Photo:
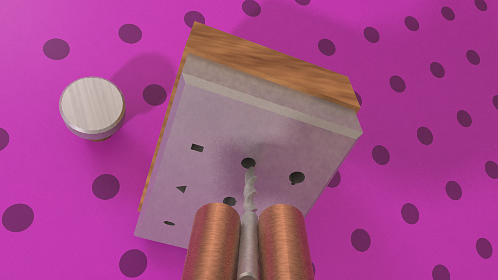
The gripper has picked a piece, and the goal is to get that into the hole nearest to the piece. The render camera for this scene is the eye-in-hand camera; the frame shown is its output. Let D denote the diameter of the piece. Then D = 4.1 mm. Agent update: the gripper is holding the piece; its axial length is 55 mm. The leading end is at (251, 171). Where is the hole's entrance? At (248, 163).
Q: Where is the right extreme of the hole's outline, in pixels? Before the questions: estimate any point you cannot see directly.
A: (255, 163)

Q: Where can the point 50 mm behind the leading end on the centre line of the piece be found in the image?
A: (248, 265)

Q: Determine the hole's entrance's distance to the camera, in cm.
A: 12.4 cm

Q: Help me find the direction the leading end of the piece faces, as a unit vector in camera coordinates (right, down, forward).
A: [0.02, -0.30, 0.96]

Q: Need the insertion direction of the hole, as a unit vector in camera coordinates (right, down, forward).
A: [0.02, -0.59, 0.80]

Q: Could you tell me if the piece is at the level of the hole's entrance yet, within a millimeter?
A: yes

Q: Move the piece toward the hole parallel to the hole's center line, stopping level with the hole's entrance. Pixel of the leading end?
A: (251, 170)

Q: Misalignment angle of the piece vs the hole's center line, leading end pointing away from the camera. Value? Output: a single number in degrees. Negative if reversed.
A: 19

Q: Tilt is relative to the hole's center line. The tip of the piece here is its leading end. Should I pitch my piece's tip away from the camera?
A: No.

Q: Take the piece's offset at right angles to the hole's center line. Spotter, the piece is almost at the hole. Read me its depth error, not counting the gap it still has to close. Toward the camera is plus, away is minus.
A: -3.0 mm

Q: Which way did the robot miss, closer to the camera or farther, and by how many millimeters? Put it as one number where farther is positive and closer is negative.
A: +3.0 mm

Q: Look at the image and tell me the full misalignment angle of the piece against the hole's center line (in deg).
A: 19°
